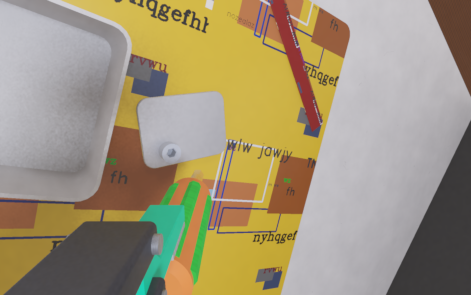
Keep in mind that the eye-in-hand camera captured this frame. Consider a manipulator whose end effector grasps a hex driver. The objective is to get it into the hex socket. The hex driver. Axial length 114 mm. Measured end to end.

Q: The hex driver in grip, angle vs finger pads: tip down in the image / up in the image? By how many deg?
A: 0°
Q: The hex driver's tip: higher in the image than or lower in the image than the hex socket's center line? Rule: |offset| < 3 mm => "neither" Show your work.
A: Tip at (198, 174), hex socket at (171, 153)
Gap along the axis ≈ 61.5 mm
Pushed straight in, it lands at (169, 154)
Its miss has a component of 0.9 px down in the image
Scale that way ≈ 1.09 px/mm
Offset = 0.9 / 1.09 = 0.8 mm
=> neither
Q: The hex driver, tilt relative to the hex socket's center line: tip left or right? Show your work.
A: Tip at (198, 174)
50 mm back along its center line: (186, 206)
If it were straight, that would be at (234, 199)
The difference has a component of 43.4 px left
At about 1.65 px/mm, that's 43.4 / 1.65 = 26.3 mm
Its rear end leans asin(26.3 / 50) = 32° that way, so its tip points right
=> Right
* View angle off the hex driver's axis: 22°
